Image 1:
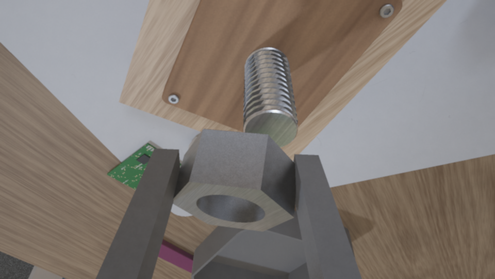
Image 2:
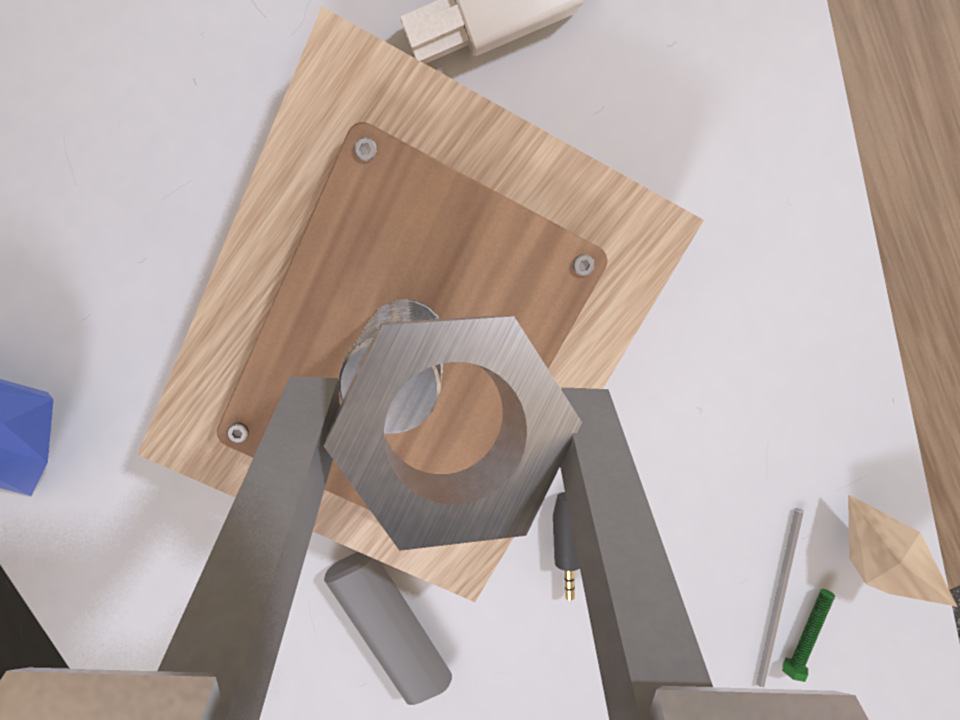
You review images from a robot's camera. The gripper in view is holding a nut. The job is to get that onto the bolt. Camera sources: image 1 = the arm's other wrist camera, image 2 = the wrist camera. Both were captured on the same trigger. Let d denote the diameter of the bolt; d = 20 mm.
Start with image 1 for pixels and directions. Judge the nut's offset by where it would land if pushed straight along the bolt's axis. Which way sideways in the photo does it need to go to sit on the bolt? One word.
right
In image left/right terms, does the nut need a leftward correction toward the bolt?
No
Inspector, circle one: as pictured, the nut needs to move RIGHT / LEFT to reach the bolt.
Right
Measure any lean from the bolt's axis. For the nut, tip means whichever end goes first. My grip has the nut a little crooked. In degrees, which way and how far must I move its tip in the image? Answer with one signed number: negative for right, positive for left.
8°
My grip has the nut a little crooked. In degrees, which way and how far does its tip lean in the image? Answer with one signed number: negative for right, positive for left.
-8°
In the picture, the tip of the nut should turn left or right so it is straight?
left
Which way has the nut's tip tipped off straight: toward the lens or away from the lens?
Toward the lens, by 11°.
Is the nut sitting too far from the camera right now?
No
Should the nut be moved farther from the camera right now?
Yes
